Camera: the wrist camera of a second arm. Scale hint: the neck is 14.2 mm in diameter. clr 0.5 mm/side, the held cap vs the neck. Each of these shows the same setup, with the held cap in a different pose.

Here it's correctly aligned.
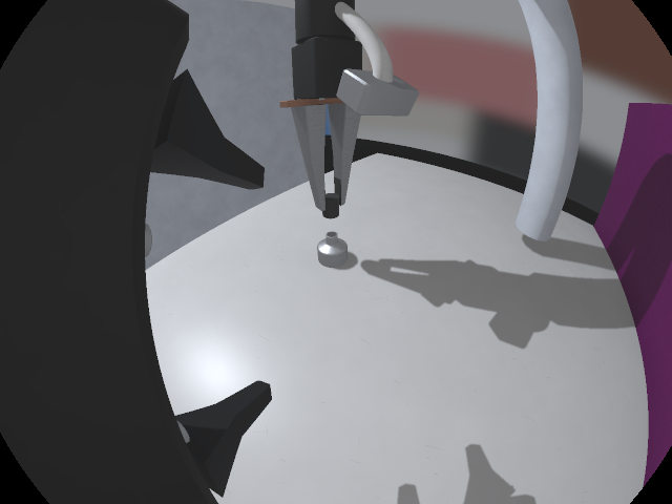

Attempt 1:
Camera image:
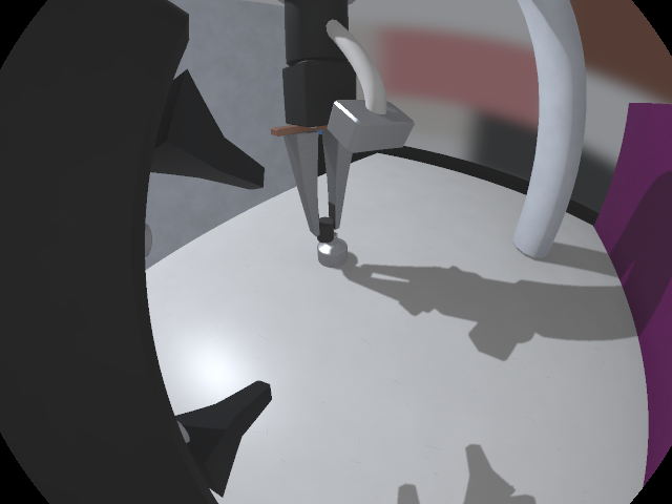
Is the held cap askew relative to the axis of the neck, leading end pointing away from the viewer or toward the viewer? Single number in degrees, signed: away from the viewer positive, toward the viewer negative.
+2

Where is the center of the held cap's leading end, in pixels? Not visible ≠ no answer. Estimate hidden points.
[325, 238]

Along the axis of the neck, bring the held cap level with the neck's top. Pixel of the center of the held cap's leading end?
[325, 241]

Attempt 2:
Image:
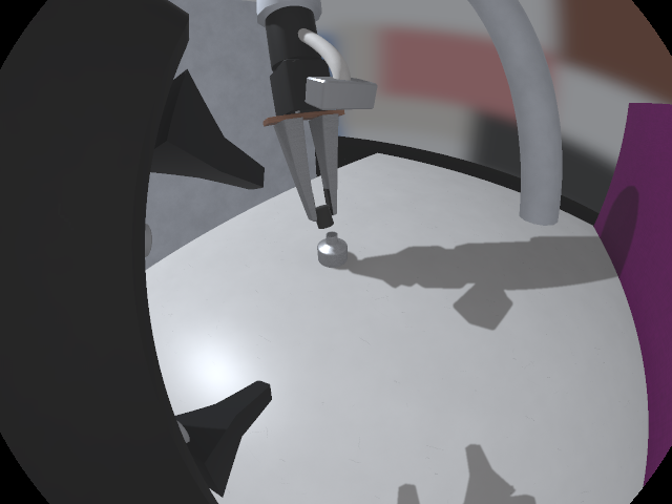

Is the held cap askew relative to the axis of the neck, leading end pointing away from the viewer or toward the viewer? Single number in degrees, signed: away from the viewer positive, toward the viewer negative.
-14

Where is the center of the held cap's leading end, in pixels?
[326, 225]

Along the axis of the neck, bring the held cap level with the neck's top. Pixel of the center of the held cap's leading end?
[326, 236]

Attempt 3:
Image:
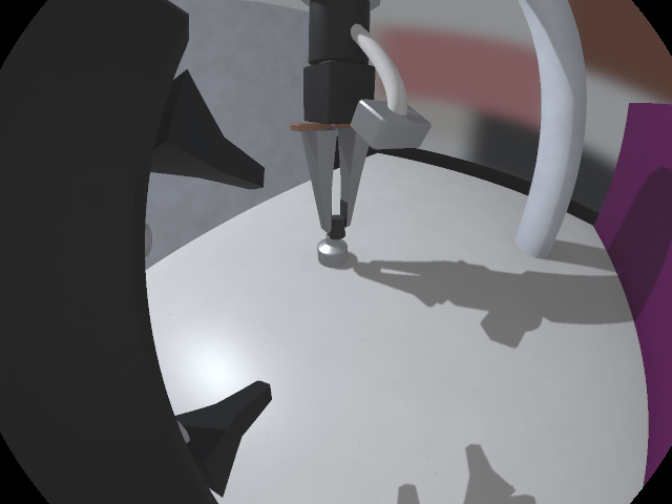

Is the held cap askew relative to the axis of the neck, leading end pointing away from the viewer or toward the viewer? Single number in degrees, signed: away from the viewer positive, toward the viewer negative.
-5

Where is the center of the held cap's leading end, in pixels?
[337, 235]

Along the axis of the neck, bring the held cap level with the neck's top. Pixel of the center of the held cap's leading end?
[337, 238]

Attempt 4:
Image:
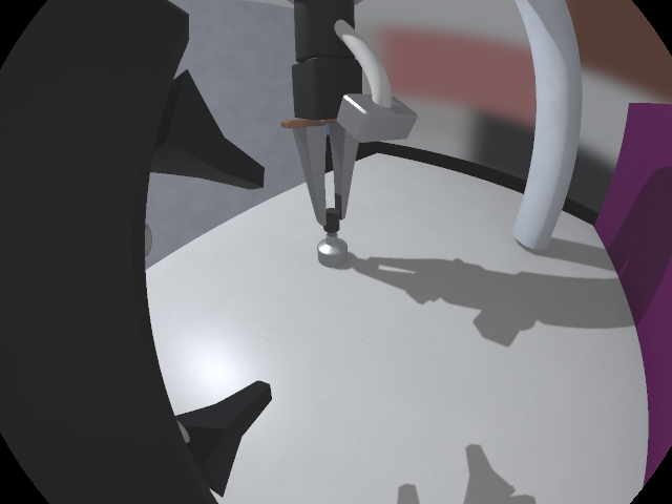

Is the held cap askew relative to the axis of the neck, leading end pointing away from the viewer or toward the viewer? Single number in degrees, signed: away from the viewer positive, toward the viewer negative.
0

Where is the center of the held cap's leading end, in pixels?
[331, 228]

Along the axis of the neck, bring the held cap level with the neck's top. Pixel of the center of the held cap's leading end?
[331, 234]

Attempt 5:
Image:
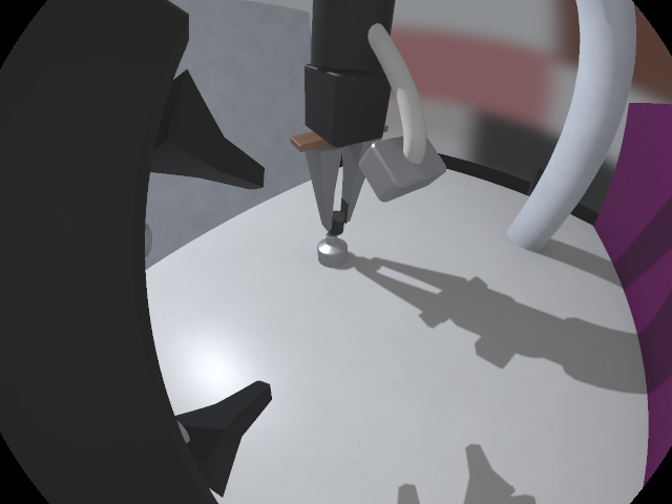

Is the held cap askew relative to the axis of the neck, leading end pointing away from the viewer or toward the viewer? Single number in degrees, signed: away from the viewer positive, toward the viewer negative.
+17

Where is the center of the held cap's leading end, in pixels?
[335, 229]

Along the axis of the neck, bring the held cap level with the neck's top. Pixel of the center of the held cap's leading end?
[335, 233]

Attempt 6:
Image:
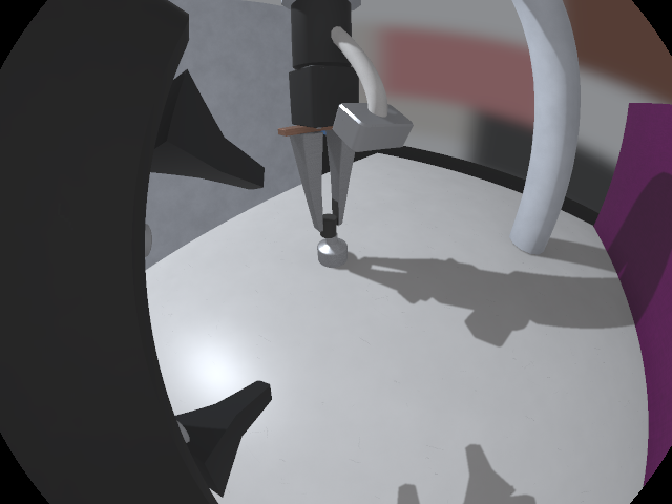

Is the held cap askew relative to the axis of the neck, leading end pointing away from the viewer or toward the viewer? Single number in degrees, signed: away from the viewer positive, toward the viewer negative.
-2

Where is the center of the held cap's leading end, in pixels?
[328, 234]

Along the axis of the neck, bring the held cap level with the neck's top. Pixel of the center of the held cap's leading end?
[328, 235]
